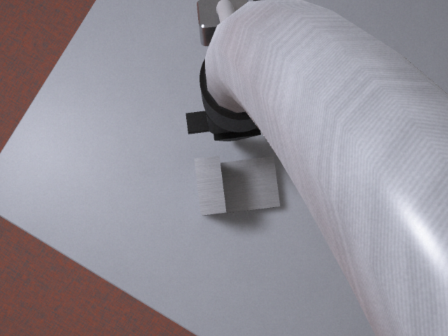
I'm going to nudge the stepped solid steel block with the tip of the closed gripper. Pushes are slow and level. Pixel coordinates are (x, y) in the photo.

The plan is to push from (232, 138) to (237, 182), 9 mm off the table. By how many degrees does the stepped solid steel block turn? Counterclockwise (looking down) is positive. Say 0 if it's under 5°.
-17
